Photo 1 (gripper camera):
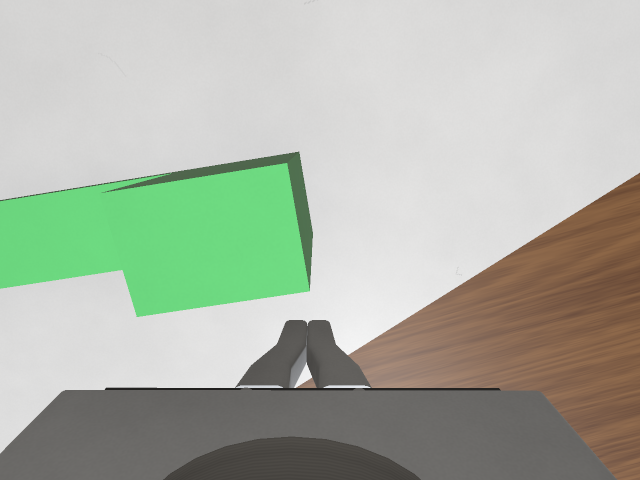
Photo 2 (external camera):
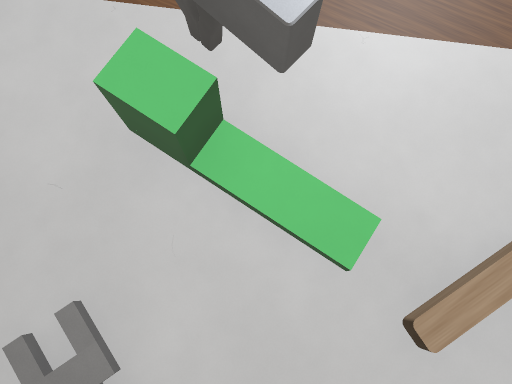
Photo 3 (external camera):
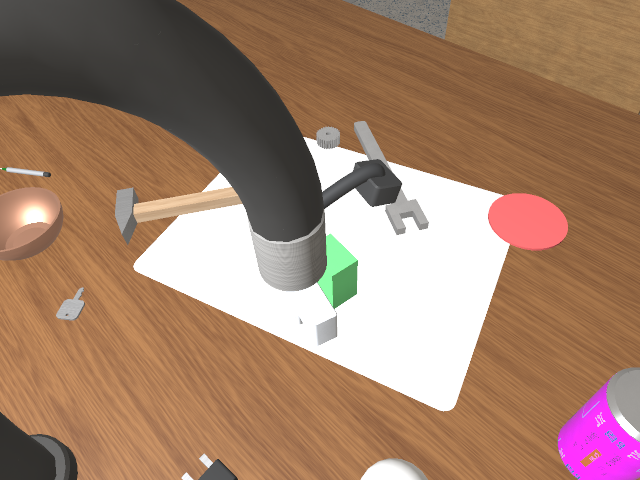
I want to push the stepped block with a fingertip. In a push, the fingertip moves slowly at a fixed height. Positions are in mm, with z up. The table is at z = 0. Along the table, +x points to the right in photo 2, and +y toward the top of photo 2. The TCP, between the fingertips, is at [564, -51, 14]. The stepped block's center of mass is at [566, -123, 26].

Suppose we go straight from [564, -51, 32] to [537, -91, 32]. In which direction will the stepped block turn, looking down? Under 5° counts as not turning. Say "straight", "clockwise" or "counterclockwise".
counterclockwise
